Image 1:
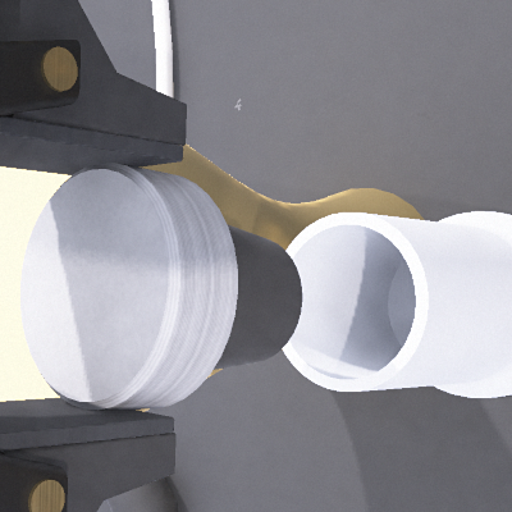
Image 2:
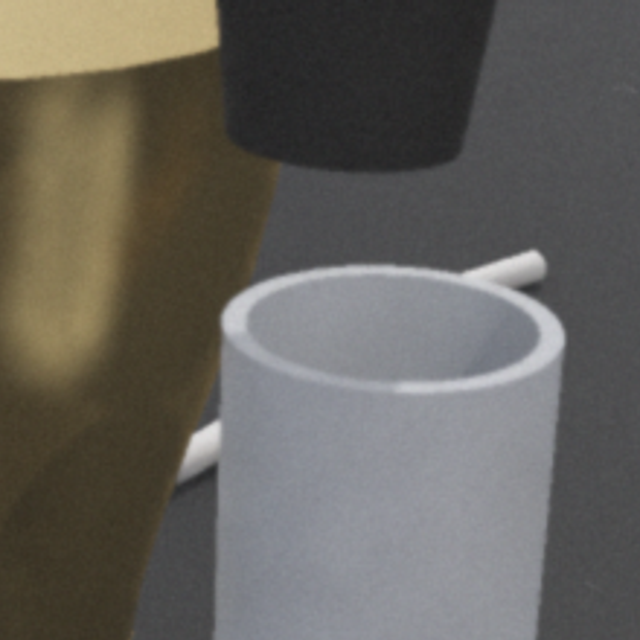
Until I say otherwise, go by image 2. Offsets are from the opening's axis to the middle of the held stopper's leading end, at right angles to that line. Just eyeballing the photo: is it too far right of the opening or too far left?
It's too far left.

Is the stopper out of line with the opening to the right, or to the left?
left

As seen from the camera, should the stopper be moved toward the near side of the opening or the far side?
near

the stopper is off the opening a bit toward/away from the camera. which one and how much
away, 4 mm

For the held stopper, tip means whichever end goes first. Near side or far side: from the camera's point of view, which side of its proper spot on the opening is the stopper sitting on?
Far side

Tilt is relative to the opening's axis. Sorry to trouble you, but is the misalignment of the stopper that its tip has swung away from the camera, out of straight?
No

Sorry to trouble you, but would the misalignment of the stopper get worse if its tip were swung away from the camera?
No

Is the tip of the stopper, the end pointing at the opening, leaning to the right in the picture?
No
